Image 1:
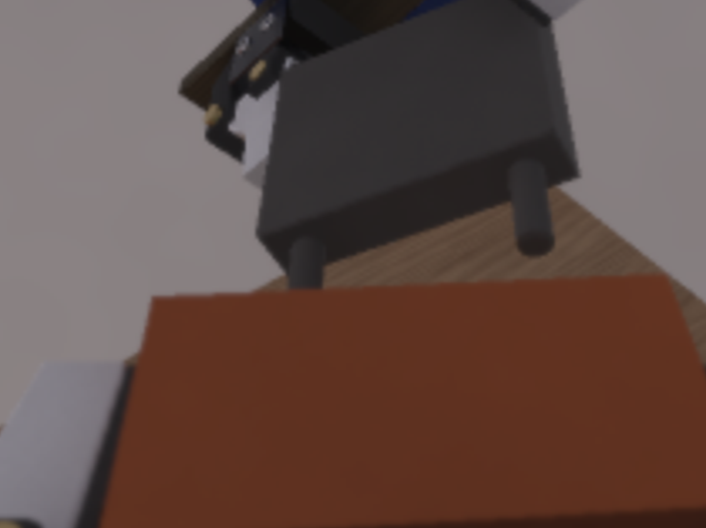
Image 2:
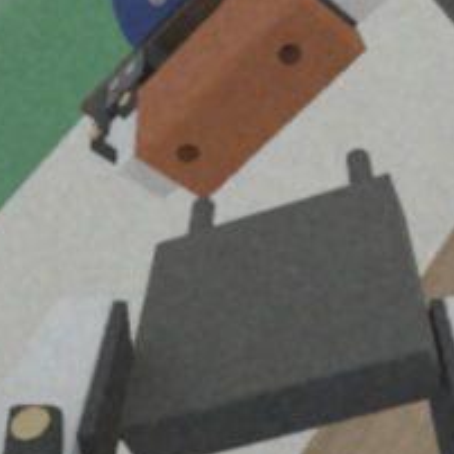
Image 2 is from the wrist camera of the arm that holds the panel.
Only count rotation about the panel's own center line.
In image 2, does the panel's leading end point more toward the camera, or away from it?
Away
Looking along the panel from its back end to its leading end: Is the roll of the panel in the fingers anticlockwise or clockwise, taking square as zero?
Anticlockwise
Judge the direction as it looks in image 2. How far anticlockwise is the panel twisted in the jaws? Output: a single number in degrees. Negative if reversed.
+20.8
